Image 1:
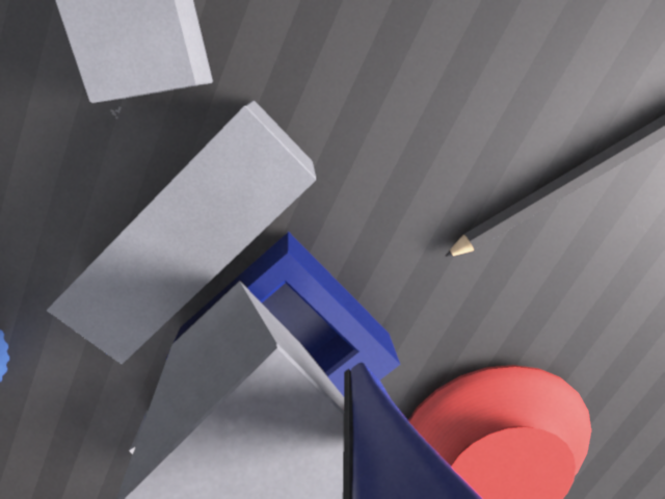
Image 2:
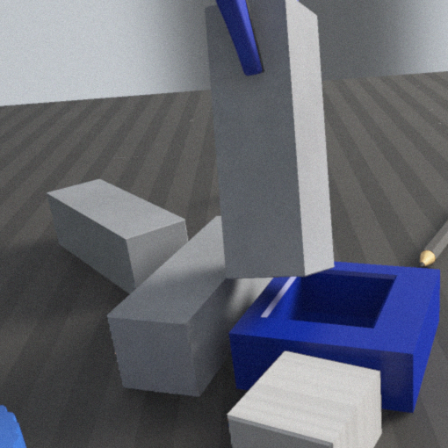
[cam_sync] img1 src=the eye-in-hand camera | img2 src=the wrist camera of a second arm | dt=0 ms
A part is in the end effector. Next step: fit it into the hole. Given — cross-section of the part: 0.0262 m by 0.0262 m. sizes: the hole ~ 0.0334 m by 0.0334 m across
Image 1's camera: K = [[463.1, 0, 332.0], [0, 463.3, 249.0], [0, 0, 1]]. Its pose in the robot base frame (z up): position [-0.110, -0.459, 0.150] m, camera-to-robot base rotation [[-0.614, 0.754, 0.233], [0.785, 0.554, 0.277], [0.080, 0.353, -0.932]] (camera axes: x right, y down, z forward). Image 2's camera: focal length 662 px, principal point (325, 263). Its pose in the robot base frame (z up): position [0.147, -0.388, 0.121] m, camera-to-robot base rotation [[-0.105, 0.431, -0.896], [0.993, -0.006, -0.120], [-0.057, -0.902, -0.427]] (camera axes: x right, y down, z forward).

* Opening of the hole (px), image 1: (282, 350)
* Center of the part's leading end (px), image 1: (237, 343)
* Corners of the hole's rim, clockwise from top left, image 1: (208, 349), (285, 284), (354, 351), (280, 410)
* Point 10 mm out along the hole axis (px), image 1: (282, 369)
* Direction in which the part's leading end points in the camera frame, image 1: [-0.25, -0.03, 0.97]
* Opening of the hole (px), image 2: (332, 294)
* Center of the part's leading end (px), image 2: (282, 273)
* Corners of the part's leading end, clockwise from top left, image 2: (226, 279), (262, 270), (334, 267), (305, 276)
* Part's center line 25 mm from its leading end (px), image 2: (276, 194)
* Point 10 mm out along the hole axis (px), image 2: (330, 267)
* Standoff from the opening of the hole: 8.4 mm
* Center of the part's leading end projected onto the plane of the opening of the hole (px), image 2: (284, 296)
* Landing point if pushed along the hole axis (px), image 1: (240, 328)

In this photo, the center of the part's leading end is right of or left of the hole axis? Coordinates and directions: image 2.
Left

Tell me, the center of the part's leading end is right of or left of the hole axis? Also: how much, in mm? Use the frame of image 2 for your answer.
15.6 mm left

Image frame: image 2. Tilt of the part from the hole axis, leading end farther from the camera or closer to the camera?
Closer

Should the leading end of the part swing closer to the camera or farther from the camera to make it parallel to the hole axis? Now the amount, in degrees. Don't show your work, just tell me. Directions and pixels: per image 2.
21 deg farther

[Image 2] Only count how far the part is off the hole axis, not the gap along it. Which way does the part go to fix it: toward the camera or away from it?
Toward the camera, 1.5 mm.

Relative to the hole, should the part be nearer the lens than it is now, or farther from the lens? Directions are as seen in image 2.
Nearer
